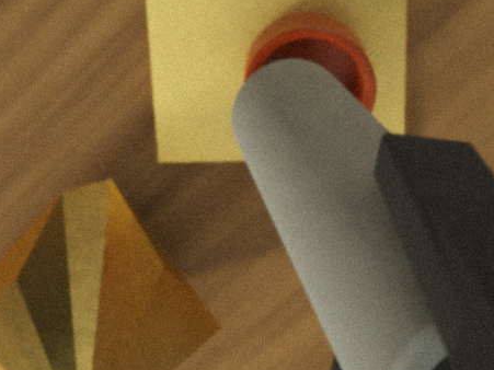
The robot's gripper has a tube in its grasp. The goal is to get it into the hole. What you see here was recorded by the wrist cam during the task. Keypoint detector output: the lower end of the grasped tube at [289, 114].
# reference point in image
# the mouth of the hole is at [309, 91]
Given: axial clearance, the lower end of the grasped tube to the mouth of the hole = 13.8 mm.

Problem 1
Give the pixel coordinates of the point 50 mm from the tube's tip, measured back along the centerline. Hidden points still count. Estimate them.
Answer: [387, 255]

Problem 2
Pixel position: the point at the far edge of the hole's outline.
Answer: [315, 140]

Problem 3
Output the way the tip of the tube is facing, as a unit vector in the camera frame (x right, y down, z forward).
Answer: [-0.17, -0.21, 0.96]

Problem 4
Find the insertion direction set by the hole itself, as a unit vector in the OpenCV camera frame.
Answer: [0.06, -0.24, 0.97]

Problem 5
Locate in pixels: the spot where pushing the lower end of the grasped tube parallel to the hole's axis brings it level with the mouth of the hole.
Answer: [286, 89]

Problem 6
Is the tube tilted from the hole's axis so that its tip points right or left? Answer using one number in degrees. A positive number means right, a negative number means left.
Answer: -13

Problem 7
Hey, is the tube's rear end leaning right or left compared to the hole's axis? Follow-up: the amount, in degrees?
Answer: Right, 13°

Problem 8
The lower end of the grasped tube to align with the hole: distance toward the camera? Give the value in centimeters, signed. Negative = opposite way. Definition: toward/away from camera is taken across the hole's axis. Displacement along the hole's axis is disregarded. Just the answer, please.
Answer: -0.10

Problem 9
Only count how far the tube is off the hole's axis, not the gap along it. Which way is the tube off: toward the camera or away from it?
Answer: Toward the camera, 1.0 mm.

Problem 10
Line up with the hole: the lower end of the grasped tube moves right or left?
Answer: Right

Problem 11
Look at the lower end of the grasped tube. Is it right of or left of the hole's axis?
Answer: Left
